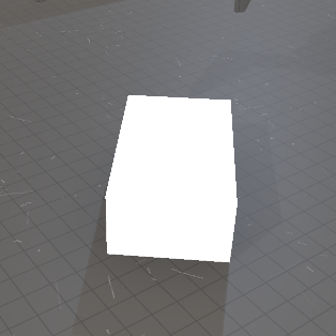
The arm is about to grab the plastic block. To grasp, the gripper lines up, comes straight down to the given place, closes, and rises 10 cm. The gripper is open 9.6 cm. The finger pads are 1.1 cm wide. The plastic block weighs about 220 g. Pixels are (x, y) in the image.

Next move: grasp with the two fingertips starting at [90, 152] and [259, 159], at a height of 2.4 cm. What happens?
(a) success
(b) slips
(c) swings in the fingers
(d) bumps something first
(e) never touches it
a
